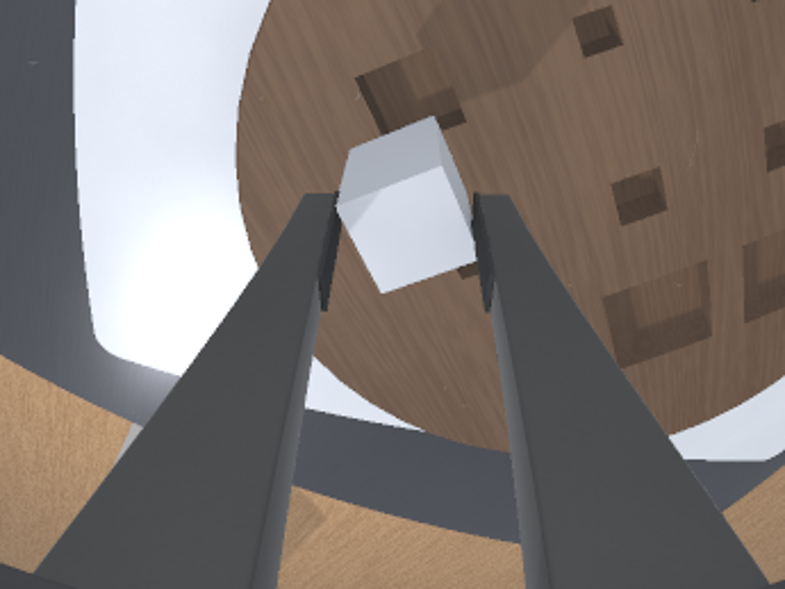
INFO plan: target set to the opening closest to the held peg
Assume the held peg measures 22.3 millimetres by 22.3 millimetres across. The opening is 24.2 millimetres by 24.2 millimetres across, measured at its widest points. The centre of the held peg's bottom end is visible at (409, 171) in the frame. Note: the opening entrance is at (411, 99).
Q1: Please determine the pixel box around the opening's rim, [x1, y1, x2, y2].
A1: [354, 45, 466, 150]

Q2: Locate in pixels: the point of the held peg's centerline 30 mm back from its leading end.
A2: (409, 229)

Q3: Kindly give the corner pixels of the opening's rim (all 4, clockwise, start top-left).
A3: (354, 77), (435, 45), (466, 122), (389, 150)

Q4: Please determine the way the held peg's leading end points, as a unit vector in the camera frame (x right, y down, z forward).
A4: [0.04, -0.45, 0.89]

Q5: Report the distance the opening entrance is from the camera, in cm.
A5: 15.7 cm

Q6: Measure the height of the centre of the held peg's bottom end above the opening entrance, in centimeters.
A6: 2.4 cm

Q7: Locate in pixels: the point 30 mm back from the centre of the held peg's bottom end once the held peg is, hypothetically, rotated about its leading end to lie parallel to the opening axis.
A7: (405, 237)

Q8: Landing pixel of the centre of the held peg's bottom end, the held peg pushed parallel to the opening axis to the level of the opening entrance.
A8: (411, 134)

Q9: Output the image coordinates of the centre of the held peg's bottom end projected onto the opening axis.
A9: (409, 132)

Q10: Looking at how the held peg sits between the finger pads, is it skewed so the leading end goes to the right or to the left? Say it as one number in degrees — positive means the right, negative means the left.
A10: 0.0

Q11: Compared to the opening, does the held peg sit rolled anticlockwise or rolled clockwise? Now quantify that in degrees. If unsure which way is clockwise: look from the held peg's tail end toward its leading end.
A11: anticlockwise, 0.1°

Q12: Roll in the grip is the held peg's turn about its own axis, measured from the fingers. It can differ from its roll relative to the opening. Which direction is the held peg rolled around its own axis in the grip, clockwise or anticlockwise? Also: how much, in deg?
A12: anticlockwise, 23.1°

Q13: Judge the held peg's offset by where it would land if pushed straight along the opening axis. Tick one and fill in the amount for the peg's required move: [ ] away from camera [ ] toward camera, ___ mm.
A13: Toward camera, 11 mm
